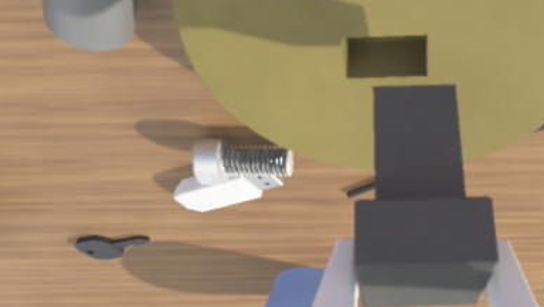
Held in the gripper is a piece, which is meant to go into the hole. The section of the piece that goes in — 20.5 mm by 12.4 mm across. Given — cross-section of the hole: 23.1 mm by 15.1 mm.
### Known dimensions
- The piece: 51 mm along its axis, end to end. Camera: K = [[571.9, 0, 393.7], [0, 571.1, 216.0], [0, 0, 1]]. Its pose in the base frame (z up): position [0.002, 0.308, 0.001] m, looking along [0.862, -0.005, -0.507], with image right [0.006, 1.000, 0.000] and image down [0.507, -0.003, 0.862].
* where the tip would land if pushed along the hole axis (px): (412, 52)
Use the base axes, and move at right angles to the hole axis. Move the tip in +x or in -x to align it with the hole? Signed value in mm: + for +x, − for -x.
2
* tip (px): (413, 99)
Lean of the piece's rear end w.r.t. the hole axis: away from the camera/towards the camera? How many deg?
away, 6°
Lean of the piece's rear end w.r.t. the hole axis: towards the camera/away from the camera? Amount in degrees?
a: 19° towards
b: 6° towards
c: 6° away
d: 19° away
c
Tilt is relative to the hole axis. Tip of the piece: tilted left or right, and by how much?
Left by 2°
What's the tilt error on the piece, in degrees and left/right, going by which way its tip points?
2° left
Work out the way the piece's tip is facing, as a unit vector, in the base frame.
[-0.10, -0.03, -0.99]
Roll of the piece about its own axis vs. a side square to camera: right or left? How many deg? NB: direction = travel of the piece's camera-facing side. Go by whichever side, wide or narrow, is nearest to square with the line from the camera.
right, 4°
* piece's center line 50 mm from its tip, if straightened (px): (417, 277)
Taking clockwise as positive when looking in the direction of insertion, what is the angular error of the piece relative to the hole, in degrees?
3°
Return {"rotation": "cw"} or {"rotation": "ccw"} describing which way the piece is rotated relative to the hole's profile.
{"rotation": "cw"}
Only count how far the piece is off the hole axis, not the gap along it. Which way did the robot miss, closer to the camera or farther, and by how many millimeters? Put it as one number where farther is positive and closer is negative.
-2 mm
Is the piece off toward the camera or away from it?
toward
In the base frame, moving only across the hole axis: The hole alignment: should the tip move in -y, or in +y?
-y
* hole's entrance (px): (385, 57)
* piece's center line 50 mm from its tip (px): (423, 285)
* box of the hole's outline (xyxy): [340, 34, 427, 78]
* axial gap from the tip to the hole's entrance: 17 mm
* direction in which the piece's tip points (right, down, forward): [-0.03, -0.91, 0.42]
